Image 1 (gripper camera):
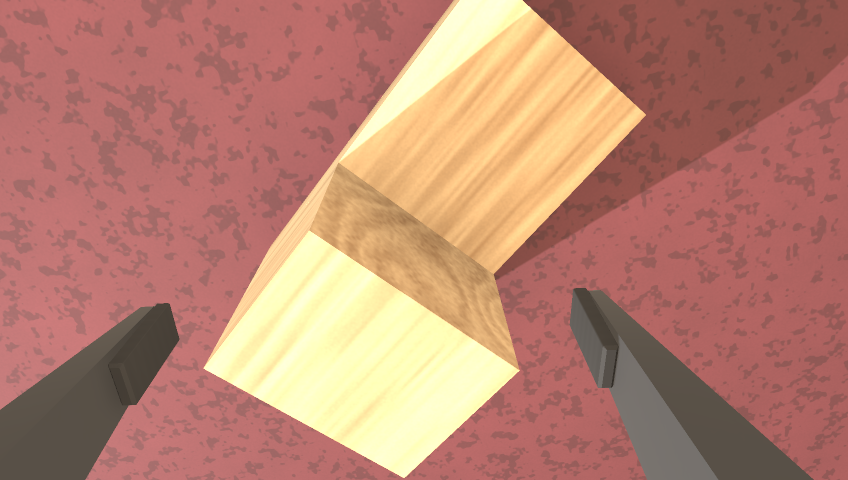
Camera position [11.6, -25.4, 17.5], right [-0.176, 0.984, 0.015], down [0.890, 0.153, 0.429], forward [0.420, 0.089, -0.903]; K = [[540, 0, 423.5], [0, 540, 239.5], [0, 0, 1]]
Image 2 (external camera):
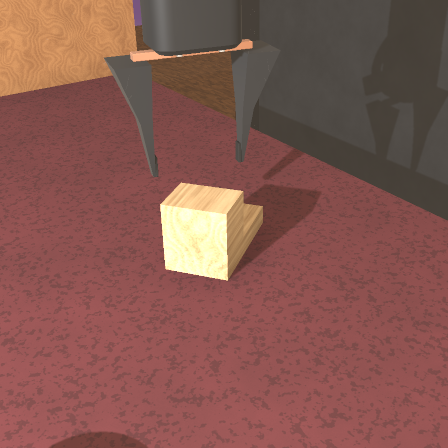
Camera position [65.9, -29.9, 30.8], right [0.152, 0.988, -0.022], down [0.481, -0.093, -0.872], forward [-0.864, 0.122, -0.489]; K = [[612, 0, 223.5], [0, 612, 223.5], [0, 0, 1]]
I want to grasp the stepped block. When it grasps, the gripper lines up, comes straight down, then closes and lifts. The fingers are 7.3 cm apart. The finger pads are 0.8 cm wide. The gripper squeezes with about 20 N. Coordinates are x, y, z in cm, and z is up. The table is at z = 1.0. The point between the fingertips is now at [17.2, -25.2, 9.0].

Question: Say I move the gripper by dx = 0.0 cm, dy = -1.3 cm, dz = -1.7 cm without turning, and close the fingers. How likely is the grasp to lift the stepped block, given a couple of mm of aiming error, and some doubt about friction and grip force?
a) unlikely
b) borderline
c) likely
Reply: a

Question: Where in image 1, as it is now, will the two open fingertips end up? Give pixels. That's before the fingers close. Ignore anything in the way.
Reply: [144, 267] and [487, 254]
